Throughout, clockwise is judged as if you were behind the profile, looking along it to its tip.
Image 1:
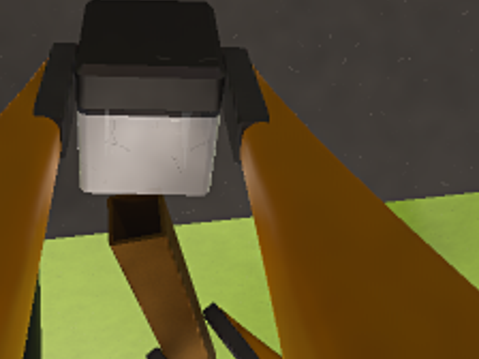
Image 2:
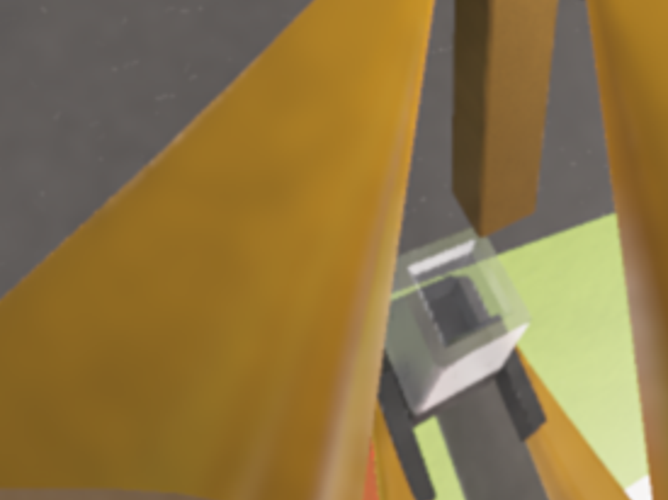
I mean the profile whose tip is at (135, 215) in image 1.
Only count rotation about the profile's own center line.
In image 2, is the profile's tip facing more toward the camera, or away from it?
Away

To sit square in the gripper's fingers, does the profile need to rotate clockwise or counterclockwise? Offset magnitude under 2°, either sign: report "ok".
Clockwise
